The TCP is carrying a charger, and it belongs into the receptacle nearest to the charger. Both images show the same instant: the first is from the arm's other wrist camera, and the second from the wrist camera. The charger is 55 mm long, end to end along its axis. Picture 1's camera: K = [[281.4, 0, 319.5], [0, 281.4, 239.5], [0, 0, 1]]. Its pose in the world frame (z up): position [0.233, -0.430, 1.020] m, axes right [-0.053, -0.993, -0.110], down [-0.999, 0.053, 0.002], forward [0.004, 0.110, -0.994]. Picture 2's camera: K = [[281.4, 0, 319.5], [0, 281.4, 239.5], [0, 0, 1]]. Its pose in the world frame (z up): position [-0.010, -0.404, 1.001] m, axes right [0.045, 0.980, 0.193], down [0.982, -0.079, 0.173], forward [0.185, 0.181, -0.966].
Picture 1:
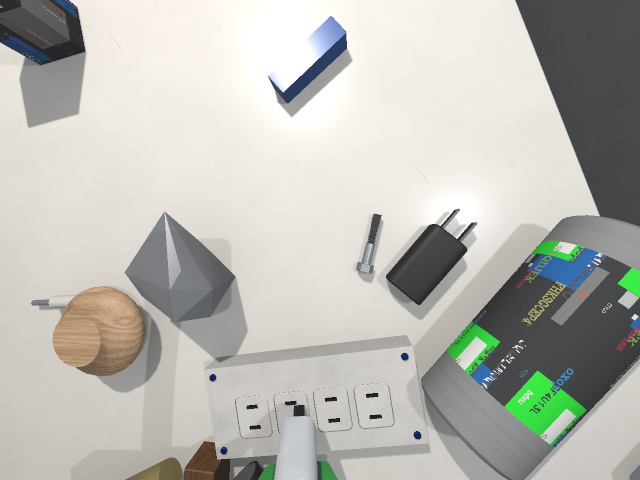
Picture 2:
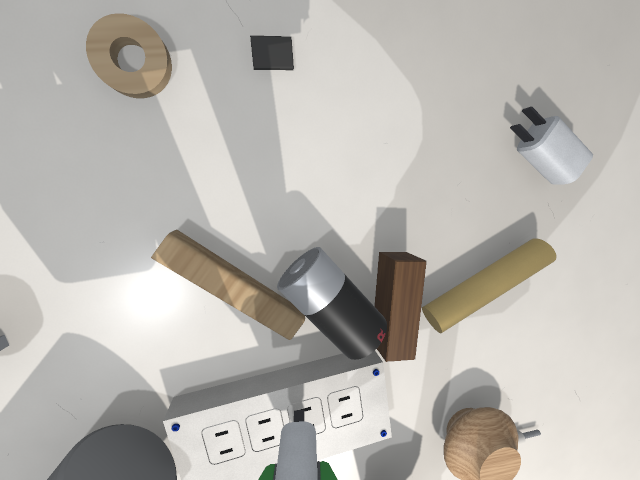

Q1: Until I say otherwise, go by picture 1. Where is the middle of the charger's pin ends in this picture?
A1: (299, 415)

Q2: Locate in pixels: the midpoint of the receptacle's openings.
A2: (292, 413)

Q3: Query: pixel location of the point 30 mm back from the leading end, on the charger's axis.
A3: (297, 458)

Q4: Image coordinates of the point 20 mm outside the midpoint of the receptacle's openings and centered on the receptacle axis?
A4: (284, 436)

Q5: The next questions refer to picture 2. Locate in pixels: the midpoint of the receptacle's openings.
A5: (306, 418)

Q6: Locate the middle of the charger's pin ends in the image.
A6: (299, 420)

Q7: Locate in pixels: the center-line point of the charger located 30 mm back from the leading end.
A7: (297, 464)

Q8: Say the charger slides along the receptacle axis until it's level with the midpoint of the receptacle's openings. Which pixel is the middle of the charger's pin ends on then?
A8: (299, 419)

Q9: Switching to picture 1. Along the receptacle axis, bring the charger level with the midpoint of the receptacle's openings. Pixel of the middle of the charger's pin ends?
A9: (299, 414)

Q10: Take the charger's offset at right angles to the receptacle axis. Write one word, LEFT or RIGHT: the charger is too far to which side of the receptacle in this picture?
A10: RIGHT

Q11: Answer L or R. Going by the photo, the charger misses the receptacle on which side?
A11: R

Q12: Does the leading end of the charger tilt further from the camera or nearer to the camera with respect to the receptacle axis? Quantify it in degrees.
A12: nearer, 2.2 deg

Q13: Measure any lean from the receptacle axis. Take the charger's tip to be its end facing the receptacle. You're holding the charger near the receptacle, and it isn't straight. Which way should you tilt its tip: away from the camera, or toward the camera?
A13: away

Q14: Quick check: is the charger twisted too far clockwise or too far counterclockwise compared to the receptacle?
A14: clockwise

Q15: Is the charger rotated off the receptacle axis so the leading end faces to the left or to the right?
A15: left

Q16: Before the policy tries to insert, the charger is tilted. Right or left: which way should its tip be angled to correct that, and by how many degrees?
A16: Right, 9.8 degrees

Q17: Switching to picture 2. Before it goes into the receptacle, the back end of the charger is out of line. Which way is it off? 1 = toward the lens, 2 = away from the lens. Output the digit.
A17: 1
